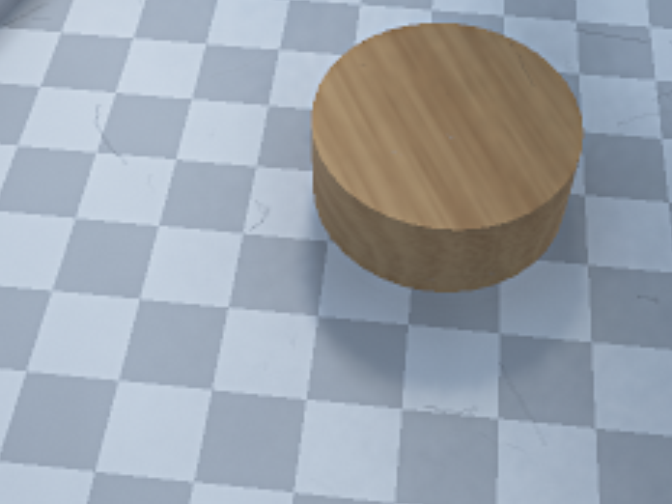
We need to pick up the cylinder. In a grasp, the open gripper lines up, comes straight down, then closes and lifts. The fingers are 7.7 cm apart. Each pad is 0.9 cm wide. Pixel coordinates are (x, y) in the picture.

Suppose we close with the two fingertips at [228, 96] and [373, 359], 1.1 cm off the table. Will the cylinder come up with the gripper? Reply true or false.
false
